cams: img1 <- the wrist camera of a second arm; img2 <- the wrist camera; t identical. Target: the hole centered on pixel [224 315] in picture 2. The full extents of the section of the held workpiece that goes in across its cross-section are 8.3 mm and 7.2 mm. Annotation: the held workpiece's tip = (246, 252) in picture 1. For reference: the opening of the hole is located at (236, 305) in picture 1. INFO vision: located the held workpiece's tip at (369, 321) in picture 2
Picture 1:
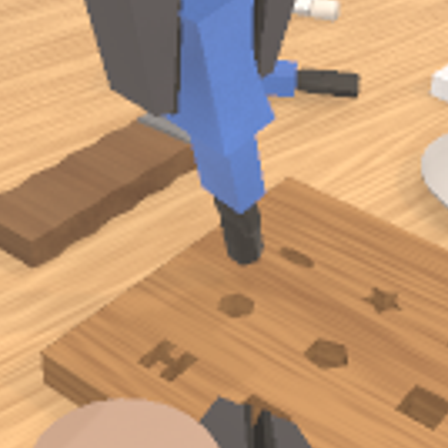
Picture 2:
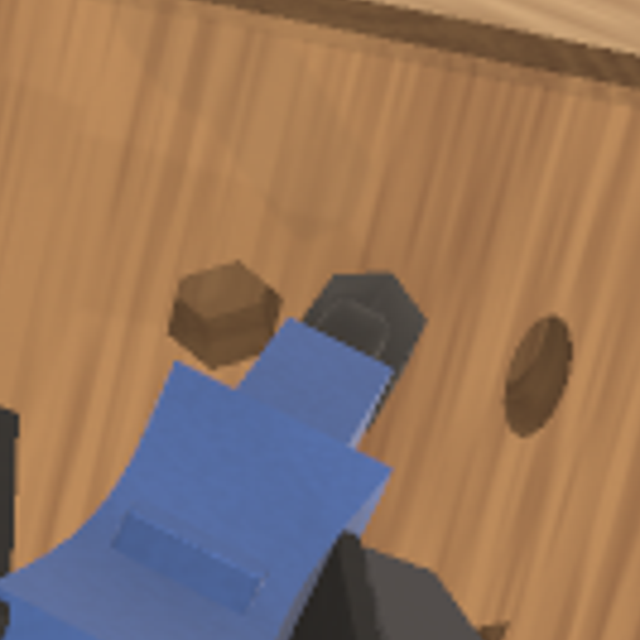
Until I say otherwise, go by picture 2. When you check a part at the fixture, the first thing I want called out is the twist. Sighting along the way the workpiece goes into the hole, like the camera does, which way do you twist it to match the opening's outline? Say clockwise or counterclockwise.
counterclockwise
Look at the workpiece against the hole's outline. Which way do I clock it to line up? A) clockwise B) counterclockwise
B
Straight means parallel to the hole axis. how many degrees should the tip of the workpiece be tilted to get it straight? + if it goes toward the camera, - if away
+8°
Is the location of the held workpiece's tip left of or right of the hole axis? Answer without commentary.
Right
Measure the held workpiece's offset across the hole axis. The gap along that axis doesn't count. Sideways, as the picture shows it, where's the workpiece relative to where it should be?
Too far right
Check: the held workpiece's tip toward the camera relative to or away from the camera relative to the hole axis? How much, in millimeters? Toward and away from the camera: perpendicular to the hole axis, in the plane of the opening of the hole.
1 mm toward
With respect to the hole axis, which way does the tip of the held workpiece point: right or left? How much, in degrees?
16° right
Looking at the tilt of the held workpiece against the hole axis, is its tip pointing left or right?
Right
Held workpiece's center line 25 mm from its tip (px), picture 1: (230, 176)
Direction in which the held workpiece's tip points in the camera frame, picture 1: [0.15, 0.61, 0.77]
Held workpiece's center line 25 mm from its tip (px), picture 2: (288, 446)
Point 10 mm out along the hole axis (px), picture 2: (232, 372)
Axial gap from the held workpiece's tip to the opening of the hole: 7 mm
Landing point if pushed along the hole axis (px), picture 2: (359, 281)
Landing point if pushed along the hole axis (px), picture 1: (244, 277)
